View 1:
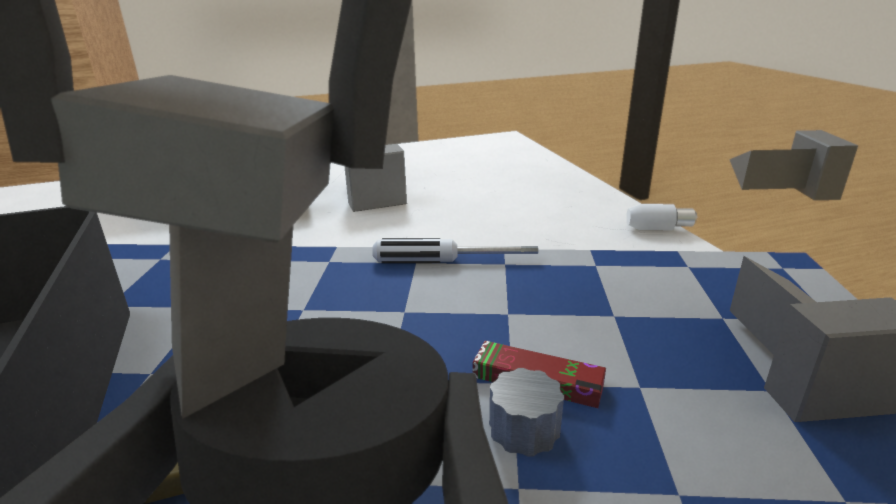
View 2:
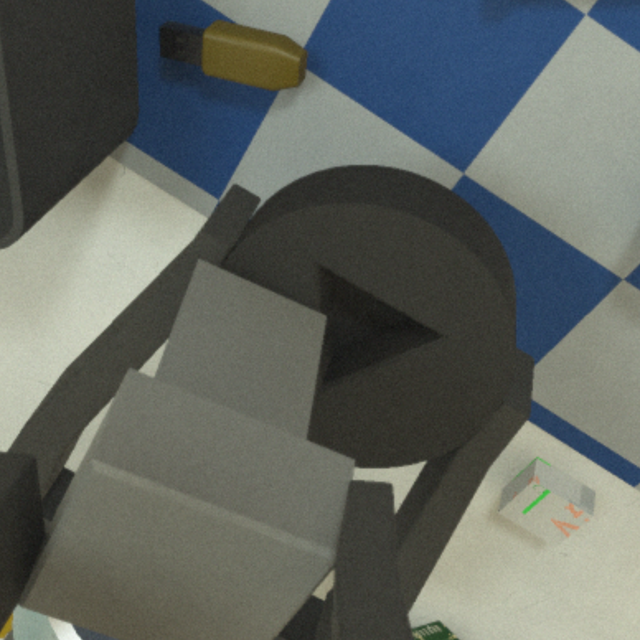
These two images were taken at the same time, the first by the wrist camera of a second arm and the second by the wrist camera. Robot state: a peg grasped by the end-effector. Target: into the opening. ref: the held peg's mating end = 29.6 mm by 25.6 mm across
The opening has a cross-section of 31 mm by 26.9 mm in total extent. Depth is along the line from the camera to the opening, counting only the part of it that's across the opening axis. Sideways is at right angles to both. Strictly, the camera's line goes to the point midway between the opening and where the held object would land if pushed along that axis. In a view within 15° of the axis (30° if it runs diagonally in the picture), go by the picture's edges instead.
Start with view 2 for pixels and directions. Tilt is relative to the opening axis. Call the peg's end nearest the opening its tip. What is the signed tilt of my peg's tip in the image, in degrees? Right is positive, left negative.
-6°
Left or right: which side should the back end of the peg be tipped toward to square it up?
Left
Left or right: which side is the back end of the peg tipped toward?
Right
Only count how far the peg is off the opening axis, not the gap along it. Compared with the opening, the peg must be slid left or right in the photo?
Right
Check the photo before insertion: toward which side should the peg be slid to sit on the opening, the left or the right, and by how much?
The right, 24.0 mm
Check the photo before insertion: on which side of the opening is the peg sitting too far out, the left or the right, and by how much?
The left, 24.0 mm
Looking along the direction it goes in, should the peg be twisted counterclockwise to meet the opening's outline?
No.
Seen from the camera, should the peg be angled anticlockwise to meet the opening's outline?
No
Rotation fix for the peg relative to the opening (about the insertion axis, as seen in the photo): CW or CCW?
CW
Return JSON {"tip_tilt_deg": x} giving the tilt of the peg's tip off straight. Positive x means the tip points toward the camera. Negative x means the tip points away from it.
{"tip_tilt_deg": 5}
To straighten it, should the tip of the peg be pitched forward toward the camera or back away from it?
The tip should be pitched back away from the camera.
